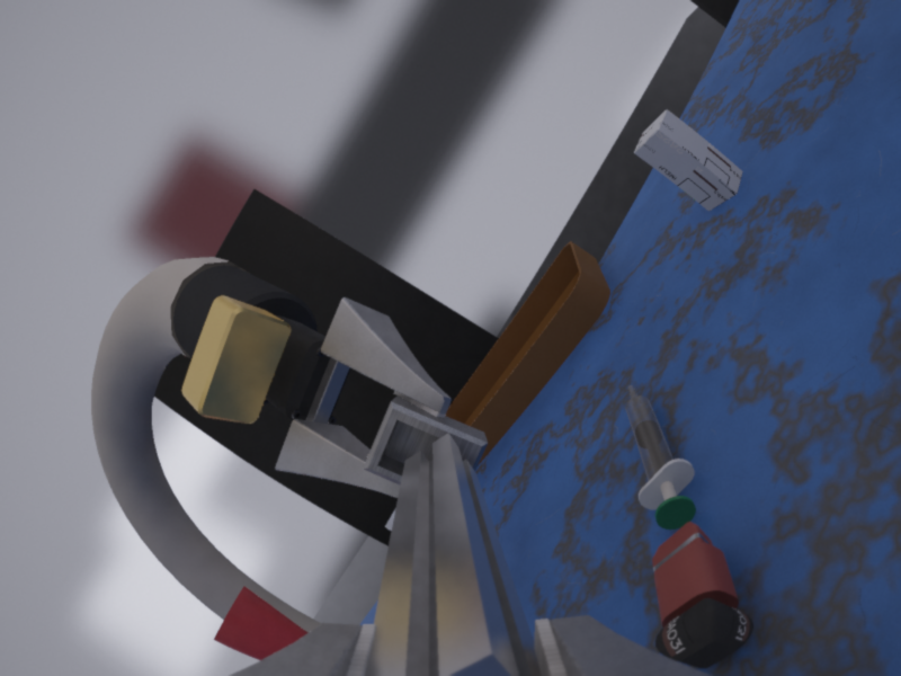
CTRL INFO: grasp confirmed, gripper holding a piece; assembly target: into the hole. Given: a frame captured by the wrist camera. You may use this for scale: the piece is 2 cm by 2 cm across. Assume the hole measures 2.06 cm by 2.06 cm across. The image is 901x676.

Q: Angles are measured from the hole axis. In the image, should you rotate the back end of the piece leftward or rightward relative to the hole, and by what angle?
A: Leftward, 2.6°
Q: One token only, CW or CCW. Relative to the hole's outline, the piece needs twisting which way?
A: CCW
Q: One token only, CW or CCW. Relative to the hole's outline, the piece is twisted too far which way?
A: CW
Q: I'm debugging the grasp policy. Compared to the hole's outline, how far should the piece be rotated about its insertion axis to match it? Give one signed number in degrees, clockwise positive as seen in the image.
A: -33.7°
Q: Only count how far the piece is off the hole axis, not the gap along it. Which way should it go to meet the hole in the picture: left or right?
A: Left
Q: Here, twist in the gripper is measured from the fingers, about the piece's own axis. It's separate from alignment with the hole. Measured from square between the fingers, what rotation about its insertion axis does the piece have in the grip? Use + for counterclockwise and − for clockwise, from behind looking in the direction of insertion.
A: 30.9°
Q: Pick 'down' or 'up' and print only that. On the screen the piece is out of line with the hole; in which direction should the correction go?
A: up
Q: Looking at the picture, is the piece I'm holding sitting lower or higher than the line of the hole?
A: lower
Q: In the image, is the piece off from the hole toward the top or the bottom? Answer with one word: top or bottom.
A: bottom
